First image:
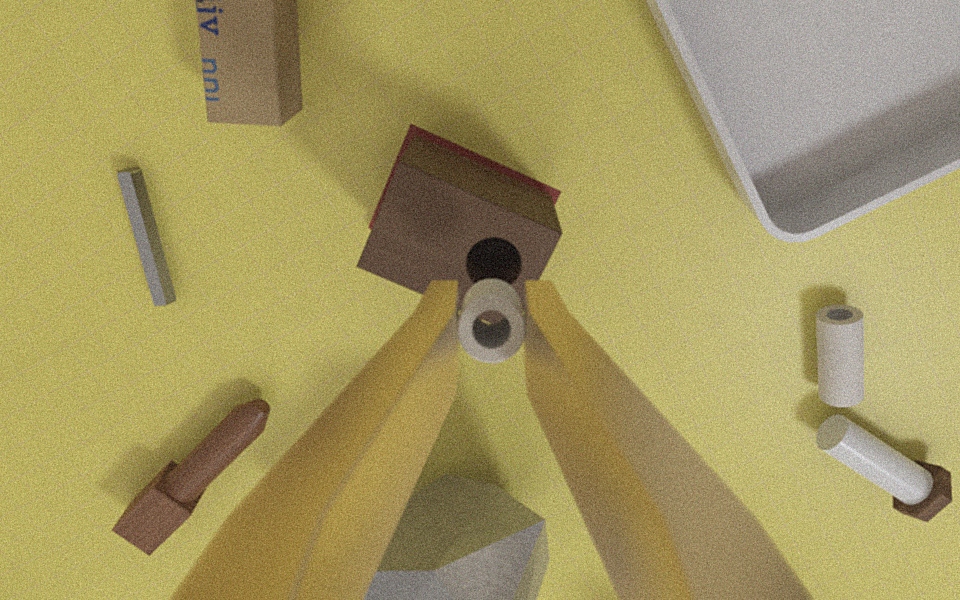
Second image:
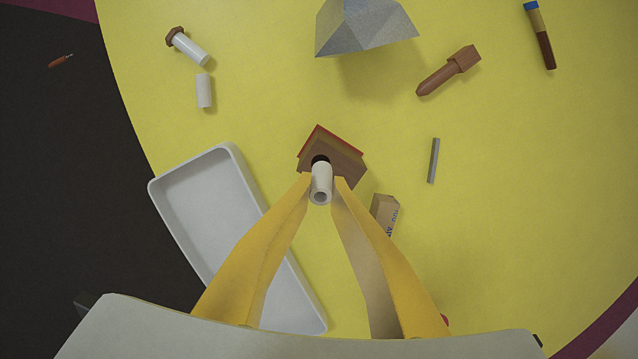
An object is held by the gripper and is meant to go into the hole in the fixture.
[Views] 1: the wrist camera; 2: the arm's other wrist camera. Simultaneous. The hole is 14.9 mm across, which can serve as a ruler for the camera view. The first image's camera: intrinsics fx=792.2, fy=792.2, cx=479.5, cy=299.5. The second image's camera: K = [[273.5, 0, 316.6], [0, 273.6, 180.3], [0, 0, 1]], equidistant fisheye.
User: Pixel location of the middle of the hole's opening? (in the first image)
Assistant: (493, 264)

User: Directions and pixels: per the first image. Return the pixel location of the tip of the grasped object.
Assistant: (491, 307)

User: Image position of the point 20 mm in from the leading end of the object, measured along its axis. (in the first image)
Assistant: (491, 321)

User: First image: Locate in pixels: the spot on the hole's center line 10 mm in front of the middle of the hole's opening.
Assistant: (493, 276)

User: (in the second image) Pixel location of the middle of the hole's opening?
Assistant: (320, 163)

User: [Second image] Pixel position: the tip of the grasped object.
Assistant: (322, 169)

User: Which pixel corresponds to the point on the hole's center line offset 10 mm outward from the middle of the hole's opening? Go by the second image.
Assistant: (320, 167)

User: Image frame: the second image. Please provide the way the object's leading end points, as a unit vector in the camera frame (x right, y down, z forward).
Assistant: [0.04, -0.55, 0.83]

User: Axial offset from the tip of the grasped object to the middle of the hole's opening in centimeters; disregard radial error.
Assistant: 2.36 cm

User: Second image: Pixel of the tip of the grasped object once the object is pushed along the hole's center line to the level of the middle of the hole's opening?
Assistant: (321, 159)

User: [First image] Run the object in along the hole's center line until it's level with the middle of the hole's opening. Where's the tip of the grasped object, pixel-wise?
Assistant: (491, 275)

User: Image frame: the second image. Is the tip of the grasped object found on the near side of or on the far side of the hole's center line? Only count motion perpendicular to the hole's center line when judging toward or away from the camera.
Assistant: Near side

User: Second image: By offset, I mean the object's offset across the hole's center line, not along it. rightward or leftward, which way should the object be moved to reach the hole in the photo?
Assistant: leftward

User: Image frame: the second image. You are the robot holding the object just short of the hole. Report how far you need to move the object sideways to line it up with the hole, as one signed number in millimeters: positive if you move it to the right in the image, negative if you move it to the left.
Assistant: -0.9 mm

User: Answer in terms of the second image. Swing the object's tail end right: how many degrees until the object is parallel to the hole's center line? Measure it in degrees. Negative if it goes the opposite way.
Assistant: 2

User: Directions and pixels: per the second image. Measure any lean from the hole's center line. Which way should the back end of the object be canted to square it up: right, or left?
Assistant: It should be canted right.

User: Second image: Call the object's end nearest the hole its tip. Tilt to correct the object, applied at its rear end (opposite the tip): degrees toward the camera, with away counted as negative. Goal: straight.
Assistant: 13°

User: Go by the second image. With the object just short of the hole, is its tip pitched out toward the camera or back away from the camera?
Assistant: Out toward the camera
